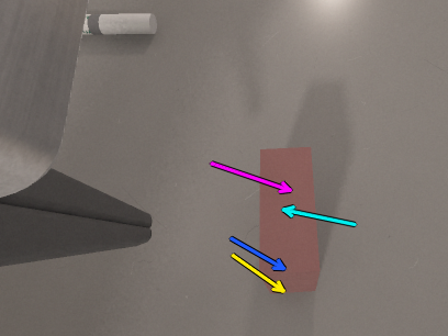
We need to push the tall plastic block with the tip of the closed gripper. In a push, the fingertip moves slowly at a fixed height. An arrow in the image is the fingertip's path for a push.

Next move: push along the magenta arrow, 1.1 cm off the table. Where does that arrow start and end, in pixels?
From [212, 163] to [289, 190]

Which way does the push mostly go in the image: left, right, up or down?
right

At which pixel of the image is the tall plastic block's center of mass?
[289, 224]

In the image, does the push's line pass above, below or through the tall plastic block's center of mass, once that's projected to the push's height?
Above it

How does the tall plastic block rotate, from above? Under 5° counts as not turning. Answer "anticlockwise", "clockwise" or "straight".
clockwise
